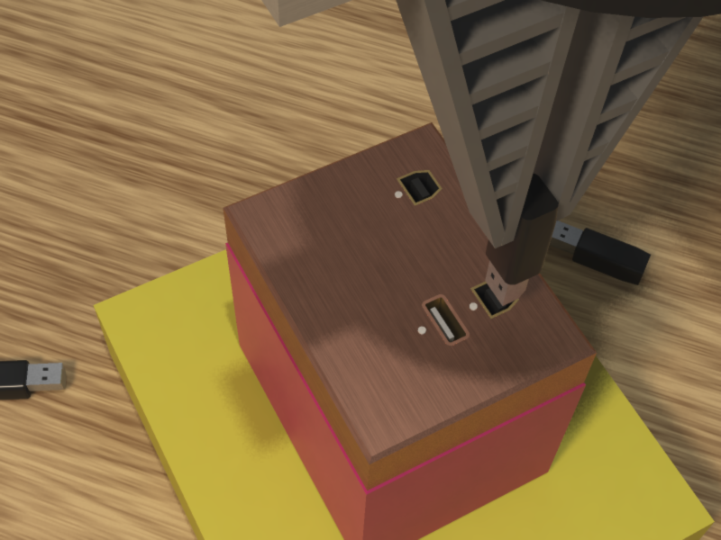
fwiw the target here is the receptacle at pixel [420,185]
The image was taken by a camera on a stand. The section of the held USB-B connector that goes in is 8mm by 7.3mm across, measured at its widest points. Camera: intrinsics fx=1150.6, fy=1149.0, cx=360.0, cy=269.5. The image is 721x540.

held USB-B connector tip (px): (506, 287)
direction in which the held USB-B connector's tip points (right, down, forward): [-0.02, 0.53, 0.85]
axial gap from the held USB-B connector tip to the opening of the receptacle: 13 mm
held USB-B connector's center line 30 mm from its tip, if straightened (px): (524, 217)
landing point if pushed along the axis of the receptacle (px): (499, 315)
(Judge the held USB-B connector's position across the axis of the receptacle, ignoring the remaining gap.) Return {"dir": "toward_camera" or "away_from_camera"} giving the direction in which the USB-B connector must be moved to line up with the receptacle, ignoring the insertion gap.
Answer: {"dir": "away_from_camera"}
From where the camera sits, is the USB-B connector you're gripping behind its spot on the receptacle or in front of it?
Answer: In front
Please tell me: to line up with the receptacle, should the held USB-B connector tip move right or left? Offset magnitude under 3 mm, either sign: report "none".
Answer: left
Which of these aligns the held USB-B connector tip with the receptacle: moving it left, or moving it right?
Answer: left
